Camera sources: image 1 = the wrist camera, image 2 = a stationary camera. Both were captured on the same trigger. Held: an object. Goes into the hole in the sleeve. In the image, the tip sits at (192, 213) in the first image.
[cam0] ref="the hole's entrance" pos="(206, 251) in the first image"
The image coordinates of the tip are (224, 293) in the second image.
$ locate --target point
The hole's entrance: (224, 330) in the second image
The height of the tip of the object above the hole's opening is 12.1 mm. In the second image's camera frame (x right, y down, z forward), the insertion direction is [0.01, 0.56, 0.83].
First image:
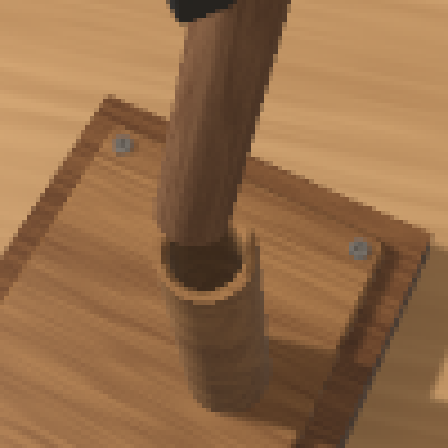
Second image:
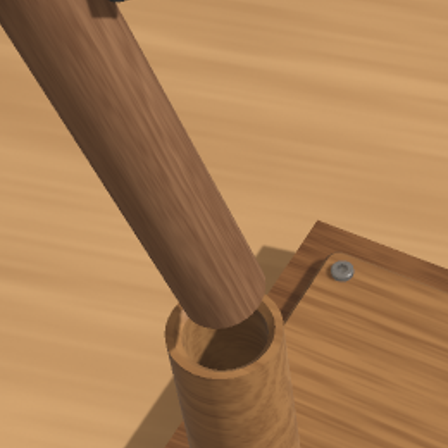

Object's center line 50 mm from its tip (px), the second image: (107, 96)
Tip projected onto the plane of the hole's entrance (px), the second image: (233, 338)

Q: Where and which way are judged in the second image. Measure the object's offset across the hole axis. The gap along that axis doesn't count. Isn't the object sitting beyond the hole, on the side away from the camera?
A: No

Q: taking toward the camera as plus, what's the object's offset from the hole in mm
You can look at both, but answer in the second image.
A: +2.0 mm
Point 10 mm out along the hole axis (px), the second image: (217, 292)

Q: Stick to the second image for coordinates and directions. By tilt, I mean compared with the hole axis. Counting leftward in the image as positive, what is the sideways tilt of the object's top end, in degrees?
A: 12.2°

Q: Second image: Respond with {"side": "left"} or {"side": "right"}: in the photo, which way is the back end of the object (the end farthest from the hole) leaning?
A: {"side": "left"}

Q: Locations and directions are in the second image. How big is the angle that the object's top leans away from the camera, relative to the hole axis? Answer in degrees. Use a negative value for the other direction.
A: -3.0

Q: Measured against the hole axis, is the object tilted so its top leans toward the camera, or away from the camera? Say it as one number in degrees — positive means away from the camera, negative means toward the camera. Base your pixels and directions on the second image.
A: -3.0
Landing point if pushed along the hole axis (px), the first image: (198, 242)
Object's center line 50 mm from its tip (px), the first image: (232, 36)
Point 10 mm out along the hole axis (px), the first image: (201, 228)

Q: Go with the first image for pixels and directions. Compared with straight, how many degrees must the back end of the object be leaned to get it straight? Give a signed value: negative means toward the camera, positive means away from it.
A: -2.9°

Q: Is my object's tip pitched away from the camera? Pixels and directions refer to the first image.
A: No.
